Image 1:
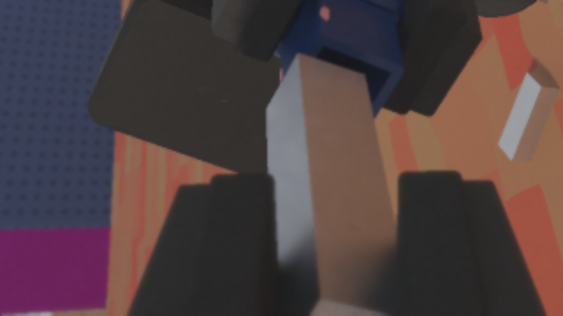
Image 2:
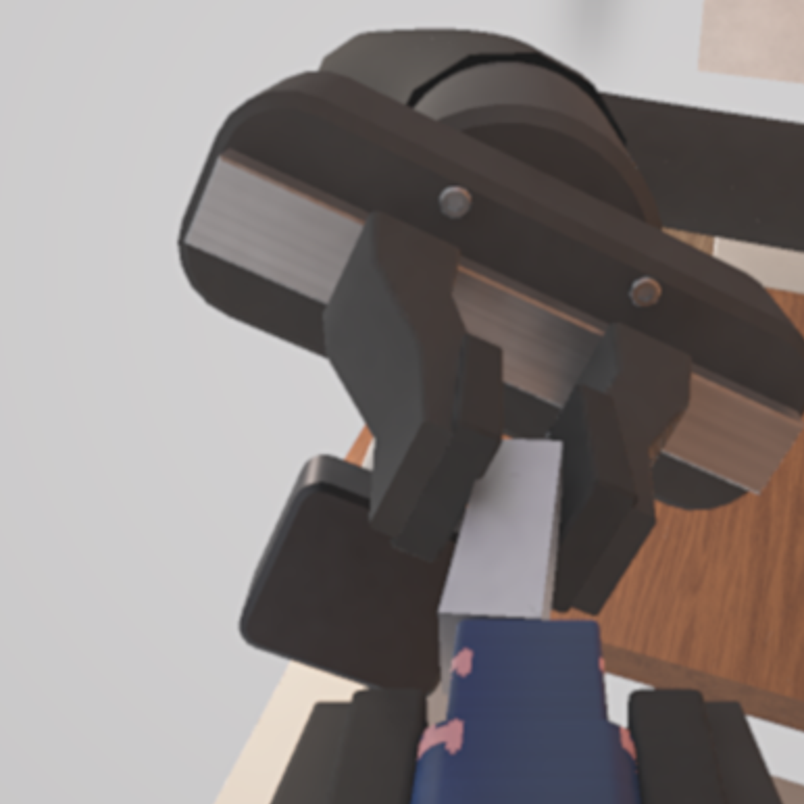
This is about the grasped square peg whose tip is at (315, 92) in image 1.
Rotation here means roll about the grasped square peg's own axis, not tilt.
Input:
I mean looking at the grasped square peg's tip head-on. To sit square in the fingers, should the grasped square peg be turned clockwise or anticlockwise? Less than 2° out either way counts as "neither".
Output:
clockwise

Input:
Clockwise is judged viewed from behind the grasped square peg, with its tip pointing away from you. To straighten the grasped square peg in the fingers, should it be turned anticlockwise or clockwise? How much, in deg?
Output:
anticlockwise, 27°

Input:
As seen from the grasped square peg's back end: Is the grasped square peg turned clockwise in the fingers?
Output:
yes

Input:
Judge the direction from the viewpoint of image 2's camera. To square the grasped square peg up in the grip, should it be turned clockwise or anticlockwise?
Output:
clockwise
